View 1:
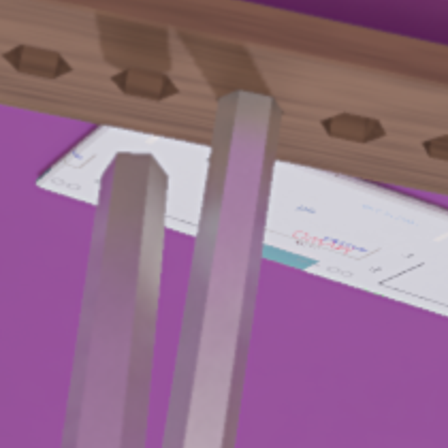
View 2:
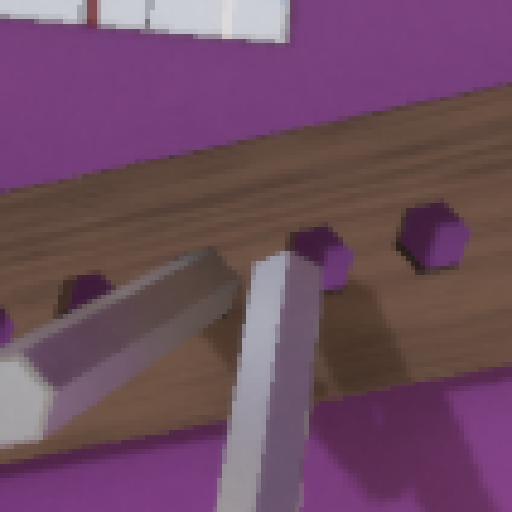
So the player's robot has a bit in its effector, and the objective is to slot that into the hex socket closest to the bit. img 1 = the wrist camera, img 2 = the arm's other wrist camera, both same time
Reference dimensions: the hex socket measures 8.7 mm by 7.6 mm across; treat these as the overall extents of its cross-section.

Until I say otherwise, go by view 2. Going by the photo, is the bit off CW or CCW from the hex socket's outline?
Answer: It's off 12.3° CCW.
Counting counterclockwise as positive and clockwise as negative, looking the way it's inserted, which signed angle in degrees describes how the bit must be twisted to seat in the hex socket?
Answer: -12.3°
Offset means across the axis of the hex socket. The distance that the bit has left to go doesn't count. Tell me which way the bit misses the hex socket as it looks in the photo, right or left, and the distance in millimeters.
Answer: Left, 0.7 millimeters
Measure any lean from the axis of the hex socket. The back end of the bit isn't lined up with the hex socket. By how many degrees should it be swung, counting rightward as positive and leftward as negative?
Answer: -5.1°
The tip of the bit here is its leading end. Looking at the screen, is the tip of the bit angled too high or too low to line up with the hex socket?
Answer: Too high
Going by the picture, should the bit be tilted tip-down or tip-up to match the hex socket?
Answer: tip-down
